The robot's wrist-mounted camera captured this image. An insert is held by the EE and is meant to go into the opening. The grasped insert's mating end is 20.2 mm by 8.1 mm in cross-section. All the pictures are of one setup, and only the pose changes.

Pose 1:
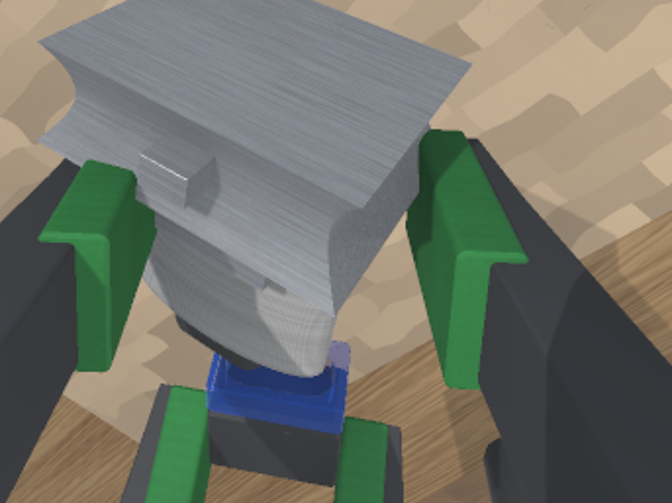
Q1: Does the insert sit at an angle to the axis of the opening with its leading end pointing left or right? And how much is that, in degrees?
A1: 7° left
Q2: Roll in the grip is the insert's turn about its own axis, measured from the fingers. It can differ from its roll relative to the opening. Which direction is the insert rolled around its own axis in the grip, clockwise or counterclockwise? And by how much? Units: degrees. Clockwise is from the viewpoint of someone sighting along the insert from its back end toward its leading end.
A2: 29° clockwise
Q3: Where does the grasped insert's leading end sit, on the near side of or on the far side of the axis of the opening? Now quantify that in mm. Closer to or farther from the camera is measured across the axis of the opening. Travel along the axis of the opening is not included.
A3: 2 mm to the far side
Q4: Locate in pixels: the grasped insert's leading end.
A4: (221, 334)

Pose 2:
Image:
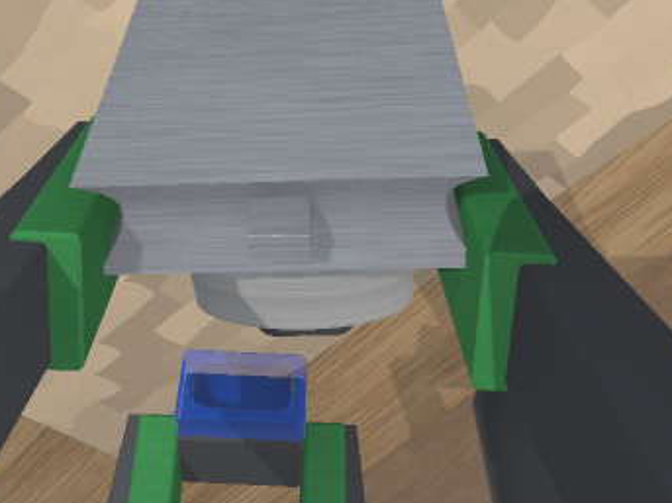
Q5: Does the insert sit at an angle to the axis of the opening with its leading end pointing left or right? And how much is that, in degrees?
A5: 6° right
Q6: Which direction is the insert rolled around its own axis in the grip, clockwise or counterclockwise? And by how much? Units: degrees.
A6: 0°
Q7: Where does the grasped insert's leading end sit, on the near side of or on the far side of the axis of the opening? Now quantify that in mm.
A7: 3 mm to the far side
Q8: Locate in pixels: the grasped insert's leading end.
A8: (305, 317)

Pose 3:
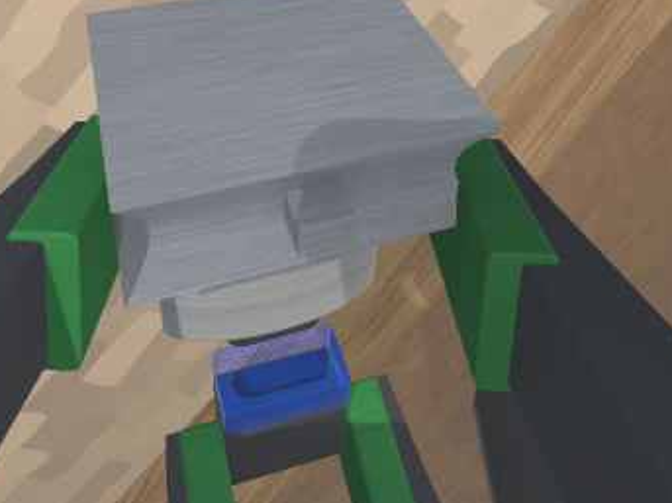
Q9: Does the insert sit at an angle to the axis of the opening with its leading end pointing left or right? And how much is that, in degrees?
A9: 0°
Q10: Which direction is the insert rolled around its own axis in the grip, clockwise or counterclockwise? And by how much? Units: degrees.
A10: 19° counterclockwise
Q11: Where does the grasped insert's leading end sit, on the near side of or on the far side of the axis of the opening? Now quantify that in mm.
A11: 0 mm
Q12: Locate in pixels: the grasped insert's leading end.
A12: (271, 320)

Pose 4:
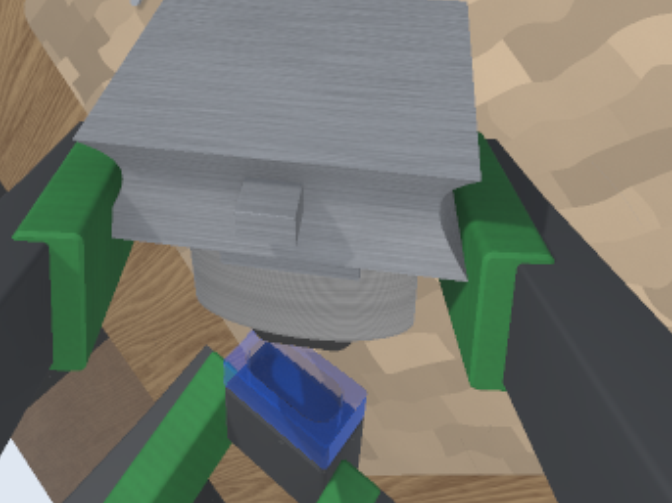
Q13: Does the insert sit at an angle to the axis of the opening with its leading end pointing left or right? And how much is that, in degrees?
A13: 3° right
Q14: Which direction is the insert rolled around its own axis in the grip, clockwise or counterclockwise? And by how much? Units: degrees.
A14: 9° clockwise
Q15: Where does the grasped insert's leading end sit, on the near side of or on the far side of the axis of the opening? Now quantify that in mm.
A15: 2 mm to the far side
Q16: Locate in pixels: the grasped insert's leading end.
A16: (303, 328)

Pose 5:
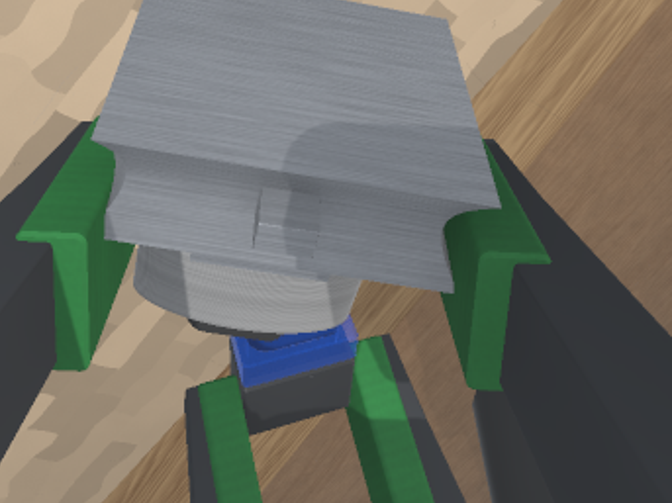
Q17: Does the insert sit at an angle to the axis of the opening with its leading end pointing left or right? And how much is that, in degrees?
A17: 9° left
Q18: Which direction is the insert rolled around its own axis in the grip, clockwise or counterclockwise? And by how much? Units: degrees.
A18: 0°
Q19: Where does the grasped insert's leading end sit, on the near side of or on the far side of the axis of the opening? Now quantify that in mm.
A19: 12 mm to the near side
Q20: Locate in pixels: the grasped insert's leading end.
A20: (236, 317)

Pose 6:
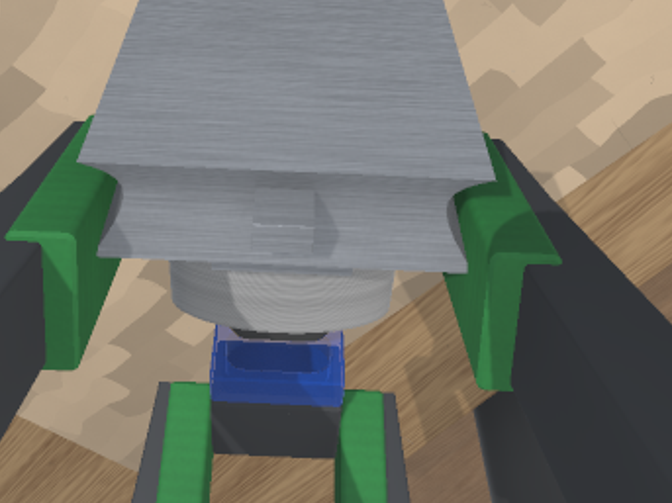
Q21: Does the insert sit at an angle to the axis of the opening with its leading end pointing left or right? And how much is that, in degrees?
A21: 0°
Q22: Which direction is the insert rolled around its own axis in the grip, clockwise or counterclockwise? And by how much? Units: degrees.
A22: 0°
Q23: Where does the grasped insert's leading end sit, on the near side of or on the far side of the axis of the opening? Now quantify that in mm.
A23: 0 mm
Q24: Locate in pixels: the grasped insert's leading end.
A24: (279, 321)

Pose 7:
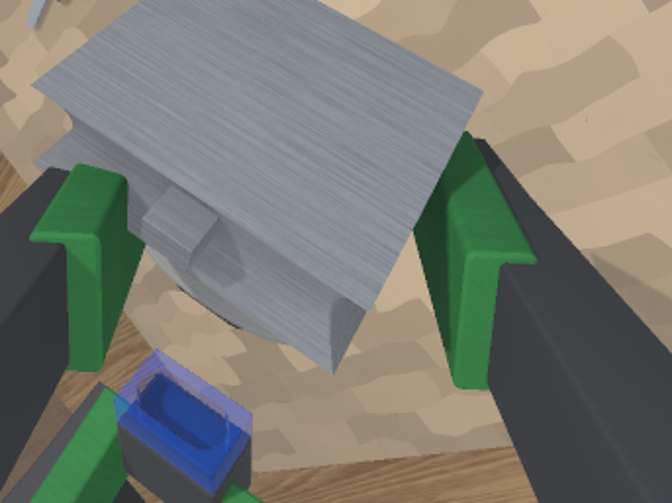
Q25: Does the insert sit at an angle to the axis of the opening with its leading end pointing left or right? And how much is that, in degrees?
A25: 8° left
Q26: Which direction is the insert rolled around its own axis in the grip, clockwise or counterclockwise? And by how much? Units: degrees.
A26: 29° clockwise
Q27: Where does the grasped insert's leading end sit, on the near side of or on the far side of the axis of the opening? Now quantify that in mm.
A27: 8 mm to the far side
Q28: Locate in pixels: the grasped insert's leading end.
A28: (217, 292)

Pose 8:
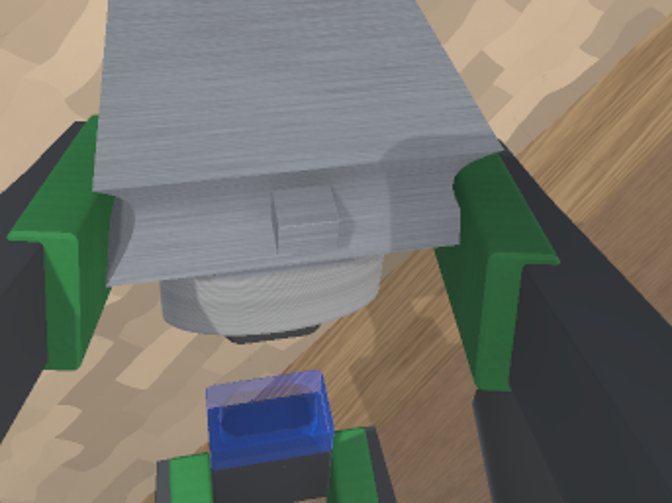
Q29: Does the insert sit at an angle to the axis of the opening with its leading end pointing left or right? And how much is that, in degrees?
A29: 1° left
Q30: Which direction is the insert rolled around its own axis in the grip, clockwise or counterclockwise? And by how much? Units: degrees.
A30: 11° counterclockwise
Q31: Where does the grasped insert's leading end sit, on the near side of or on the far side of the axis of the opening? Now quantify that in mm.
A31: 0 mm
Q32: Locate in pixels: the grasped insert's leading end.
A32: (271, 321)
